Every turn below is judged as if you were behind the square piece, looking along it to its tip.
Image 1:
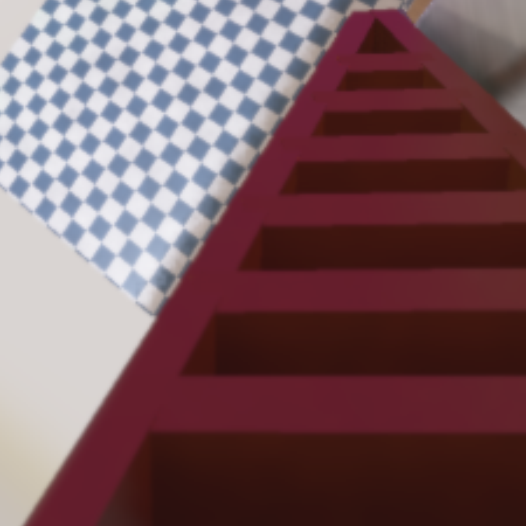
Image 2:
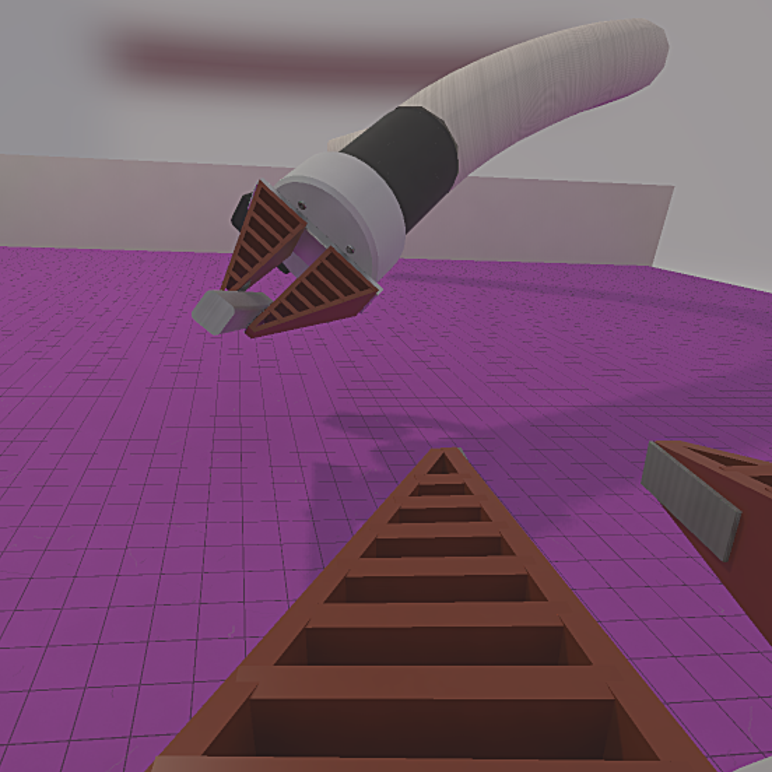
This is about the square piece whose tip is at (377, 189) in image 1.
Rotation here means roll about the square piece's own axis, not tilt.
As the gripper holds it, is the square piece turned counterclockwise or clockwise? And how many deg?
clockwise, 4 deg

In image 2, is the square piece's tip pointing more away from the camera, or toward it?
toward

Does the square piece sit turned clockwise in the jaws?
yes
